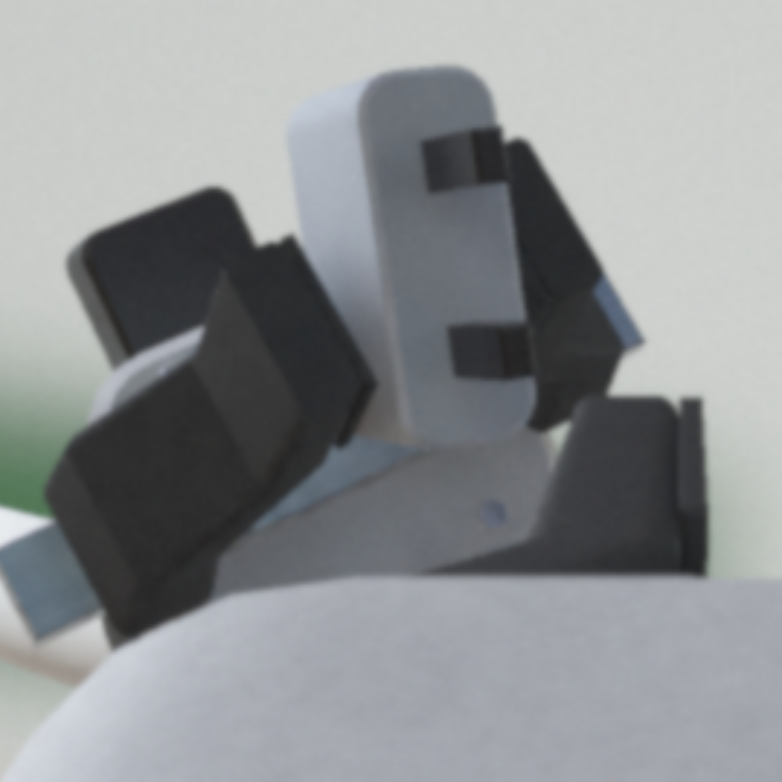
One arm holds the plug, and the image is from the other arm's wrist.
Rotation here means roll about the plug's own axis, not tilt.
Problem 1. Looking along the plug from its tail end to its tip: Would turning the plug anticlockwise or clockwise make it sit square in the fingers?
clockwise

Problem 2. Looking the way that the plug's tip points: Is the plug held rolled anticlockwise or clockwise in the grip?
anticlockwise

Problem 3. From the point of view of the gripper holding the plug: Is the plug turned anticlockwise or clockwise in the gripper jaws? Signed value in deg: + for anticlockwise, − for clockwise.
+15.0

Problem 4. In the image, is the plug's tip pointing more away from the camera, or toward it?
toward
